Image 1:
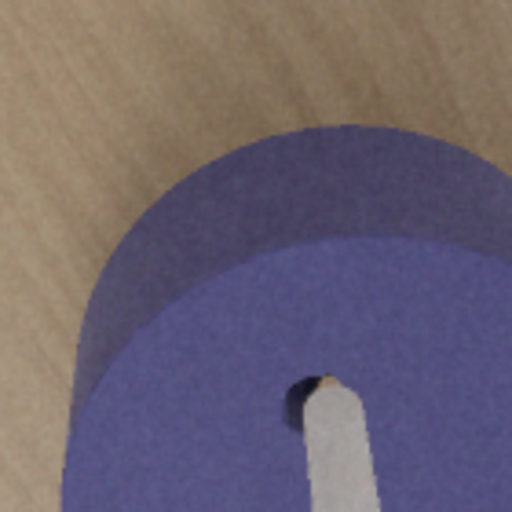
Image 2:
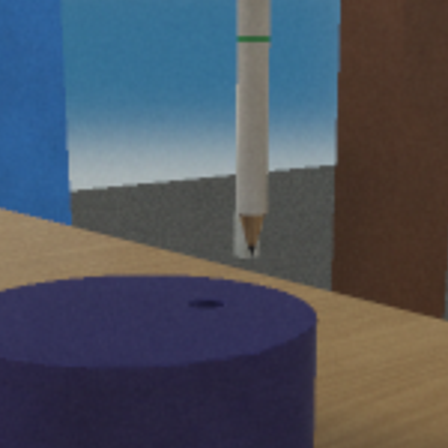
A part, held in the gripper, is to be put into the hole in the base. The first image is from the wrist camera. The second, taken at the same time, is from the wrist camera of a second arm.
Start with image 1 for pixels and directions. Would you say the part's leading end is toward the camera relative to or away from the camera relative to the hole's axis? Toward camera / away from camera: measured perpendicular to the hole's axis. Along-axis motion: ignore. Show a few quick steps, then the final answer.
Image 1: leading end at (327, 375), hole at (314, 406)
Image 2: leading end at (251, 254), hole at (207, 303)
Let g be the gap along the axis, d the offset away from image 1's camera, and s the offset to the right in image 1
s ≈ 2.4 mm
In image 1 it looks -3.8 mm out along the axis: 0.48 g + 0.88 d - 0.01 s = -3.8
In image 2 it looks 11.7 mm out along the axis: 0.97 g - 0.07 d - 0.22 s = 11.7
Solving: g = 11.8 mm, d = -10.7 mm
So: Toward
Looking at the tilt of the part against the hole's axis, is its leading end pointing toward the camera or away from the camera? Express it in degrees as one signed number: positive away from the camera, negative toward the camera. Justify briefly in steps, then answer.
Leading end at (327, 375)
20 mm back along its center line: (338, 452)
If it were straight, that would be at (338, 453)
The difference has a component of 0.2 px toward the camera
At about 7.23 px/mm, that's 0.2 / 7.23 = 0.0 mm
Its tail end leans asin(0.0 / 20) = 0° that way
So: 0
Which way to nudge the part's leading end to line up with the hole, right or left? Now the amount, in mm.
2.4 mm left
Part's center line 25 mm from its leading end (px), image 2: (252, 148)
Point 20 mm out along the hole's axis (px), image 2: (206, 221)
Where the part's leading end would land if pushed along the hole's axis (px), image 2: (251, 302)
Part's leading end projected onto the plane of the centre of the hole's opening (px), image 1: (322, 334)
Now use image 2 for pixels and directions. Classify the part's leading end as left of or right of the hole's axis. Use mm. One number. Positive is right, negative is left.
10.9
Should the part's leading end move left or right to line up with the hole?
Left
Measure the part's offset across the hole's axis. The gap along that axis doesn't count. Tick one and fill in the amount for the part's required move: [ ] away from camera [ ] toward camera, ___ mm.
Toward camera, 1.2 mm
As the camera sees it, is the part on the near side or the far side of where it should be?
the far side
